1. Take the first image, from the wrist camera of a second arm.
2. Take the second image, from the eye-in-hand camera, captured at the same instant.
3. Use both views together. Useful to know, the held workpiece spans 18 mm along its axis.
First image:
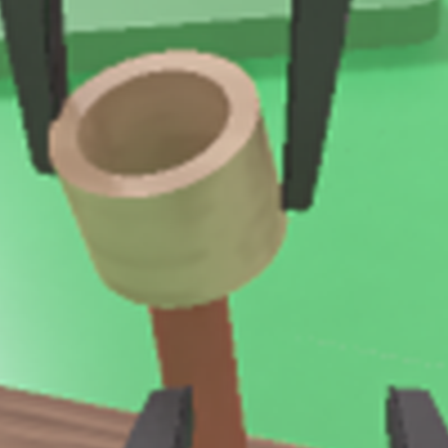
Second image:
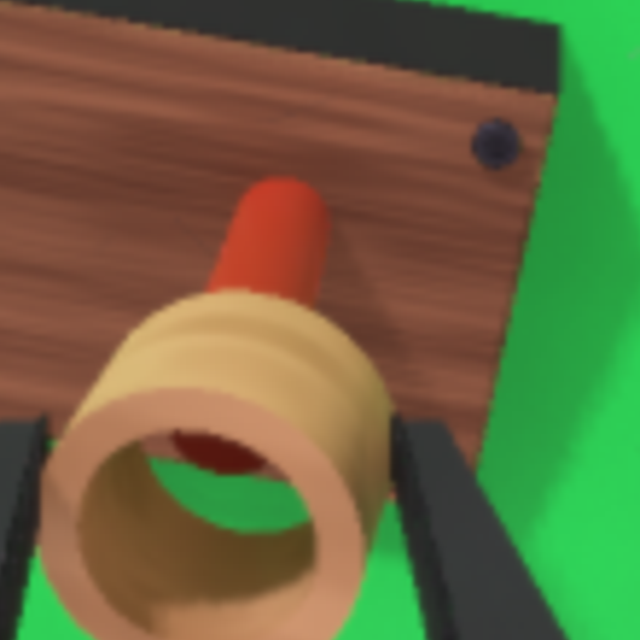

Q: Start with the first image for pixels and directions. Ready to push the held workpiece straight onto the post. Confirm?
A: Not yet. Swing the held workpiece's tail end 7 degrees to the right and 2 degrees away from the viewer, pivoting on its leading end. Then push it straight on.

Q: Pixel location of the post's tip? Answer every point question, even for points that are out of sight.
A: (178, 240)

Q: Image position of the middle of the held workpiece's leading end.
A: (189, 235)

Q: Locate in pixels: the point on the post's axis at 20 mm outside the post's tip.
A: (158, 110)

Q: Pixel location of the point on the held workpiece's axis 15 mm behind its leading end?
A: (160, 144)

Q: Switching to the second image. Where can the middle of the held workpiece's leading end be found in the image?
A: (246, 433)

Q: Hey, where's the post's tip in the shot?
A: (227, 416)

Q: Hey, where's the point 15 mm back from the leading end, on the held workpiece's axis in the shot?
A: (206, 520)

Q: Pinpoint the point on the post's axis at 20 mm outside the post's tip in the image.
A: (198, 517)

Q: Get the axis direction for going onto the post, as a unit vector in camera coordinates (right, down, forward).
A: [0.11, -0.38, 0.92]

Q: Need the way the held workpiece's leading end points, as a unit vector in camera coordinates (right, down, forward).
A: [0.22, -0.44, 0.87]

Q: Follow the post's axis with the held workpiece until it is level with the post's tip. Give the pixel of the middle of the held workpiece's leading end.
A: (248, 425)

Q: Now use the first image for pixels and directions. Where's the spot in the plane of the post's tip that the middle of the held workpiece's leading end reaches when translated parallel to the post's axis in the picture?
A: (191, 245)
